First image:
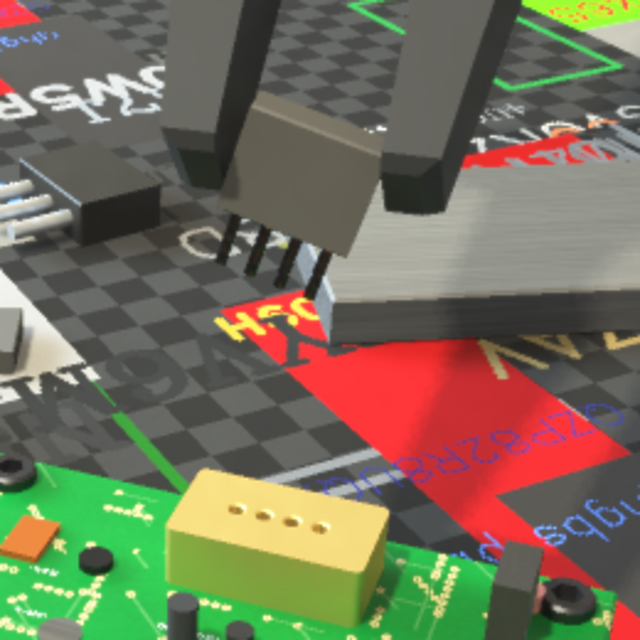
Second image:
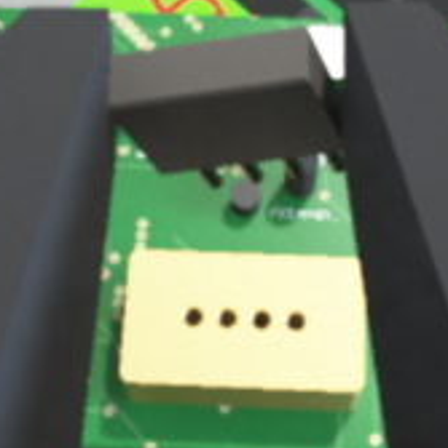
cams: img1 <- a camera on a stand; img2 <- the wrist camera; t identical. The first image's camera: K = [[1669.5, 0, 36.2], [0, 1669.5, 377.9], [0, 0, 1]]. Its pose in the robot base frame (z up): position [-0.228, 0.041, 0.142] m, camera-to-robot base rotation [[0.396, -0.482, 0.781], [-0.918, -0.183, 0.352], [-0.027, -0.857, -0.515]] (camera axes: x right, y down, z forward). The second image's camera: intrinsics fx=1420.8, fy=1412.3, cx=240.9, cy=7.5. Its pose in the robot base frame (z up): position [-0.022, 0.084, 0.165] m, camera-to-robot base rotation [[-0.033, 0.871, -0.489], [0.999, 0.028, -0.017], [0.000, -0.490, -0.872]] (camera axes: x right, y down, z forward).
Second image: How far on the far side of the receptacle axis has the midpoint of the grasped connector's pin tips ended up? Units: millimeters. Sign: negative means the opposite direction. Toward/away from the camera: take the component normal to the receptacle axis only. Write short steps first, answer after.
The second image: lower end at (276, 173), receptacle at (244, 319)
The first image: lower end at (264, 279), receptacle at (278, 518)
Let g be the gap along the axis, d the offset away from the second image's camera, and s the offset to the right in the second image
s ≈ 2.5 mm
In the second image it looks 11.8 mm out along the axis: 0.29 g + 0.96 d - 0.03 s = 11.8
In the first image it looks 26.2 mm out along the axis: 0.81 g - 0.56 d + 0.15 s = 26.2
Solving: g = 33.4 mm, d = 2.3 mm
Answer: 2.3

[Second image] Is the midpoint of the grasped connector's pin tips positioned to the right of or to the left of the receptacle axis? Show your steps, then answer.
Lower end at (276, 173), receptacle at (244, 319)
Gap along the axis ≈ 33.3 mm
Pushed straight in, it lands at (269, 298)
Its miss has a component of 24.8 px right
Scale that way ≈ 9.74 px/mm
Offset = 24.8 / 9.74 = 2.5 mm
Answer: Right

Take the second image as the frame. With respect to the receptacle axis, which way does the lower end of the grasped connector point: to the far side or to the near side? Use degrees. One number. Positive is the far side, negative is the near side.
0

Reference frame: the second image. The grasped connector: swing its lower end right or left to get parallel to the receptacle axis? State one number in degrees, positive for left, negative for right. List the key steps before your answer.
Lower end at (276, 173)
20 mm back along its center line: (205, 67)
If it were straight, that would be at (282, 64)
The difference has a component of 77.3 px left
At about 14.16 px/mm, that's 77.3 / 14.16 = 5.5 mm
Its rear end leans asin(5.5 / 20) = 16° that way, so its lower end points right
Answer: 16

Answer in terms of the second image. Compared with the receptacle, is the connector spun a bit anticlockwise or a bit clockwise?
anticlockwise
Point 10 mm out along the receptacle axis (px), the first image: (282, 449)
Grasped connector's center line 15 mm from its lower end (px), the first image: (307, 164)
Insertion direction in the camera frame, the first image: [0.03, 0.86, 0.52]
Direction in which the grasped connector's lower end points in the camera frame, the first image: [-0.22, 0.77, 0.59]
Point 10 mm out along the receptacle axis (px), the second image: (244, 288)
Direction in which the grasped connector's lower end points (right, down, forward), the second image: [0.27, 0.48, 0.83]
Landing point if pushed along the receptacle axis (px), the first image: (252, 524)
